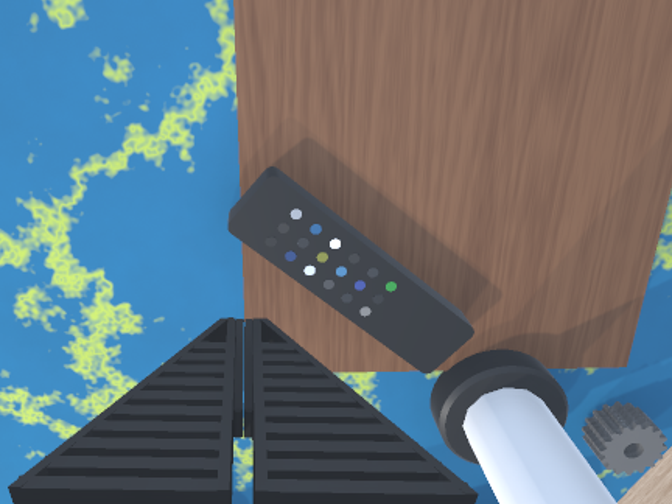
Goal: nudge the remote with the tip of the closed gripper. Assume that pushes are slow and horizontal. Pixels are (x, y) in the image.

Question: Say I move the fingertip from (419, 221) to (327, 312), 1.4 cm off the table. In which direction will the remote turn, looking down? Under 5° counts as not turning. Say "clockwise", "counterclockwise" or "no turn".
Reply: clockwise
